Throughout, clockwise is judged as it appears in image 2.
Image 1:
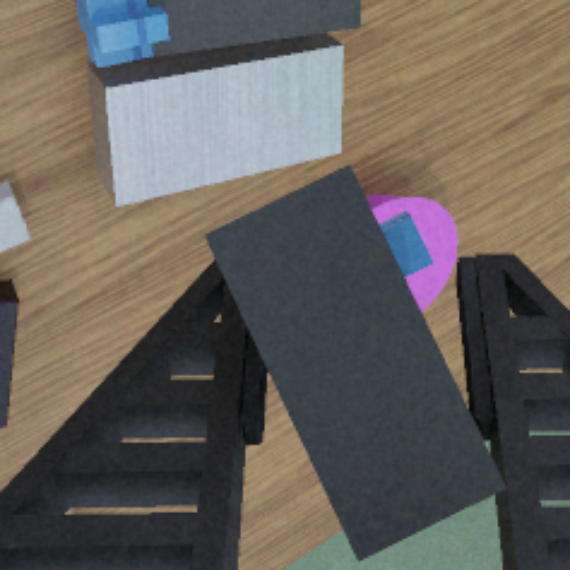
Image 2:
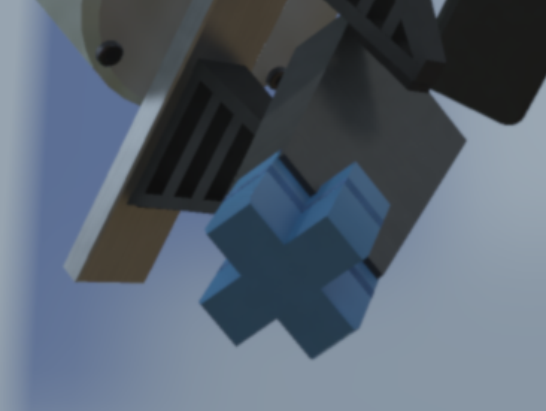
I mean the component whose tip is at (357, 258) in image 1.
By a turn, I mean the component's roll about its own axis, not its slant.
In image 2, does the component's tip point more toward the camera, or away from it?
toward

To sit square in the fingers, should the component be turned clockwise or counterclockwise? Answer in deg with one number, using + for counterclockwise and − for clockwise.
25

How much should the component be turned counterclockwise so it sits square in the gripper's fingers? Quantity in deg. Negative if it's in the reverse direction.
25
